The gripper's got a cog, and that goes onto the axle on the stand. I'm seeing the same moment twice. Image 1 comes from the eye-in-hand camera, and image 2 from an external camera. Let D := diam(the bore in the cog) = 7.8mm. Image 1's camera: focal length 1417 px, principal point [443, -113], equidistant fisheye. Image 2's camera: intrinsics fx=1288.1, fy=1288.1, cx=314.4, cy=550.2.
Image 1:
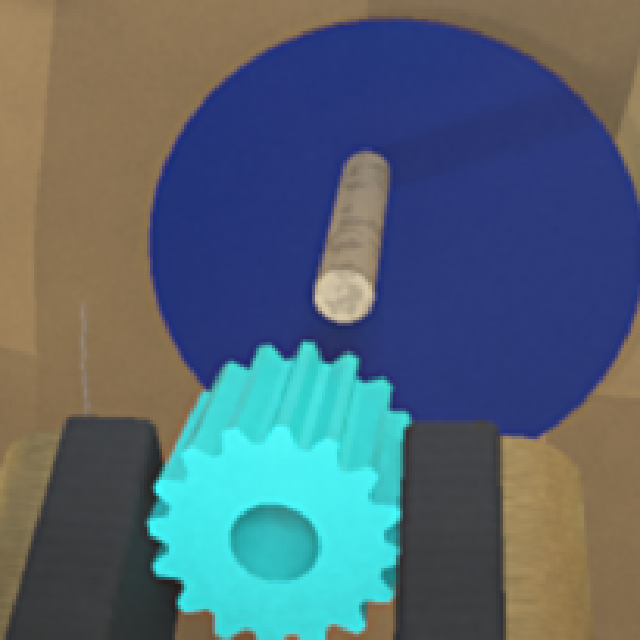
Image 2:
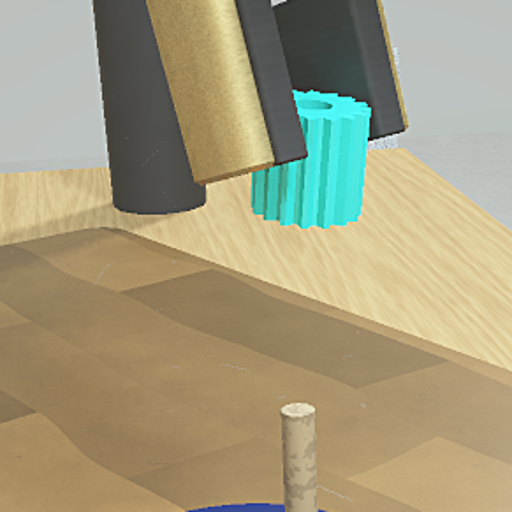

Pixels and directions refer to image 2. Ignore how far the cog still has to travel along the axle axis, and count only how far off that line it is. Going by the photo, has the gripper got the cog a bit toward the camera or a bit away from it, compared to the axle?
A bit toward the camera, 1.8 mm.
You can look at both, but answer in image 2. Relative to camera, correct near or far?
Far
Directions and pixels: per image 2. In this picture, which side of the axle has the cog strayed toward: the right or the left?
It has strayed toward the right.
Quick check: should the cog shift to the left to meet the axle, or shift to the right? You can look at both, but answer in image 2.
It should shift to the left.
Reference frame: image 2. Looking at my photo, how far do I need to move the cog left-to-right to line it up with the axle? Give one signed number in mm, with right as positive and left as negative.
-2.9 mm
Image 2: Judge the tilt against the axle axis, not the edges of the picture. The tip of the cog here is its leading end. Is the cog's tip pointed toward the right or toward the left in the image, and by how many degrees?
Toward the left, 5°
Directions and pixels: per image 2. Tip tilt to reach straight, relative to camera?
4° toward the camera.
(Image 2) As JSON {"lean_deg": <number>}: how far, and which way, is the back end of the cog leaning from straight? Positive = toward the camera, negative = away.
{"lean_deg": 4}
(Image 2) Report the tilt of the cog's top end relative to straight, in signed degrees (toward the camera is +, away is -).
+4°
